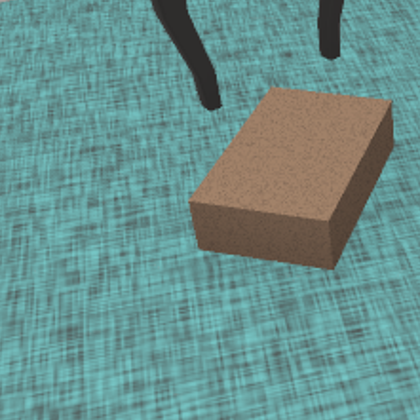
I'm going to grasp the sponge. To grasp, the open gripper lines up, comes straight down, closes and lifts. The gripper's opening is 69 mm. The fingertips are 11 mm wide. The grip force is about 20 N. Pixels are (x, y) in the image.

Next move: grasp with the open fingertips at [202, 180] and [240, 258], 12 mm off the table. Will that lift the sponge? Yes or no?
No
